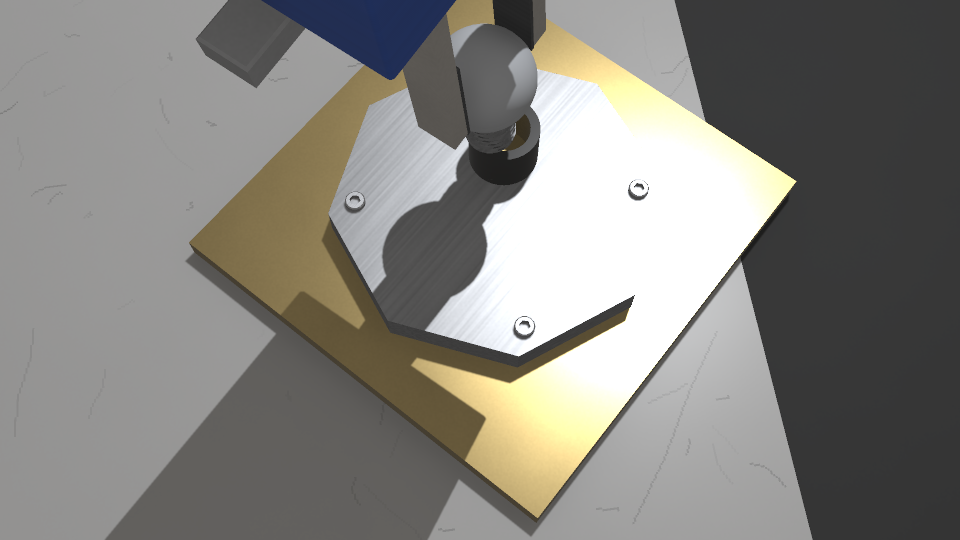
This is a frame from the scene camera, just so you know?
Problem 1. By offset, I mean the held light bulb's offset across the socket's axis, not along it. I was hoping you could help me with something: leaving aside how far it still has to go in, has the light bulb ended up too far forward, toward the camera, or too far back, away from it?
forward
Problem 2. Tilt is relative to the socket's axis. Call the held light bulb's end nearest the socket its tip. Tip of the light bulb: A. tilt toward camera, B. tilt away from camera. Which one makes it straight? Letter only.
A
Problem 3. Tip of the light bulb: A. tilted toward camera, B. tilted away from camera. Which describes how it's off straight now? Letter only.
B
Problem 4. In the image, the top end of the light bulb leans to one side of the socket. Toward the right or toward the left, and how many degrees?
Toward the left, 3.6°
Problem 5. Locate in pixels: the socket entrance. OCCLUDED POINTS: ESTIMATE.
(504, 127)
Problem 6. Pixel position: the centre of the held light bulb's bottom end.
(490, 130)
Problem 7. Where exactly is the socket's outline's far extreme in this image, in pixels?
(505, 105)
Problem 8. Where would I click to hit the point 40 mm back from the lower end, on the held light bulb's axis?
(481, 58)
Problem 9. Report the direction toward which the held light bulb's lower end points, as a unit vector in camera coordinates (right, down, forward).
[0.06, 0.30, 0.95]
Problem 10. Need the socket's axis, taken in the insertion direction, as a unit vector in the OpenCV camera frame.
[0.00, 0.39, 0.92]
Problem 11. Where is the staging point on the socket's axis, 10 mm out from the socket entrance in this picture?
(505, 108)
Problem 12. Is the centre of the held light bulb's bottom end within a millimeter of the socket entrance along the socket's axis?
No
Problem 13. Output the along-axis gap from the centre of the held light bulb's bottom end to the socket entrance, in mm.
6.9 mm
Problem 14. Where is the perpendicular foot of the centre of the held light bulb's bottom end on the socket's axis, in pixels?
(505, 114)
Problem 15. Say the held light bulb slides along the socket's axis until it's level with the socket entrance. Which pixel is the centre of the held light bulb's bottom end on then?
(490, 143)
